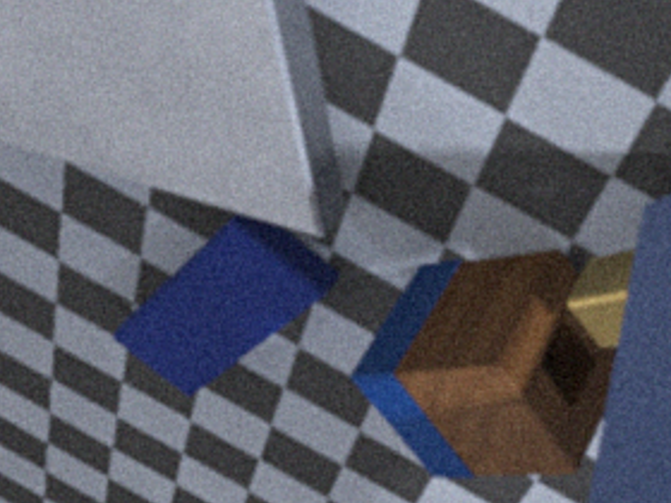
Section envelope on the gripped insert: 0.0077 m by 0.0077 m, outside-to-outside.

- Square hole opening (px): (570, 361)
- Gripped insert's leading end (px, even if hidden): (594, 303)
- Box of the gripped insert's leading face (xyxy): [566, 261, 620, 345]
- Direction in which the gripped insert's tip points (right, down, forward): [-0.72, 0.15, 0.67]

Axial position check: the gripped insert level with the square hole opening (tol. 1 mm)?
No
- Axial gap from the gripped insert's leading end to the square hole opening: 10.1 mm
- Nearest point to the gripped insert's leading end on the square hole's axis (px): (639, 356)
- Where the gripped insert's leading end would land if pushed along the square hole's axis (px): (524, 310)

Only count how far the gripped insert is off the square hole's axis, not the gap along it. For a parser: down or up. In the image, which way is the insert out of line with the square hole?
up

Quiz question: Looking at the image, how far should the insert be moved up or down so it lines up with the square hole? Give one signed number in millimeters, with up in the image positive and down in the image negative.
-6.4 mm

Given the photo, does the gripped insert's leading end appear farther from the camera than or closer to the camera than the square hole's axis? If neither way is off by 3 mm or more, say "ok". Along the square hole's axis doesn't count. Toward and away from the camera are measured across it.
Closer

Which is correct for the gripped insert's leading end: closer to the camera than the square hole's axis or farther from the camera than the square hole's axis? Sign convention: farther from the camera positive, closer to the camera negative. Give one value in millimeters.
-8.0
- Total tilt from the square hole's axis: 5 deg
